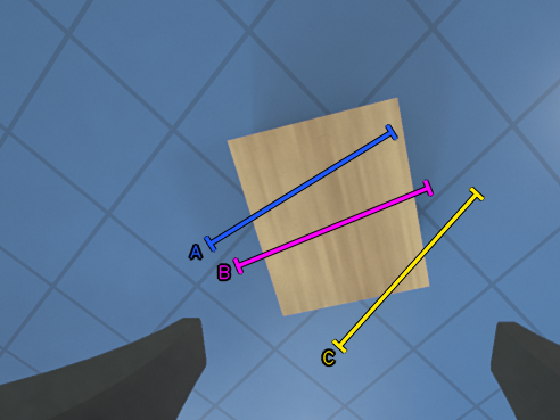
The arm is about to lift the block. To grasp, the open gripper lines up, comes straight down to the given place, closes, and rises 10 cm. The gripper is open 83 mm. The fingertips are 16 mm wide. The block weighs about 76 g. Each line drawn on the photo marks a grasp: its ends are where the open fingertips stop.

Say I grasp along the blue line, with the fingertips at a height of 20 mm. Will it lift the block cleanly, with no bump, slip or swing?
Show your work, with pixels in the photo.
Open fingertips: (210, 243) and (391, 132)
Way in: a finger hits the block at (396, 107).
Answer: No.
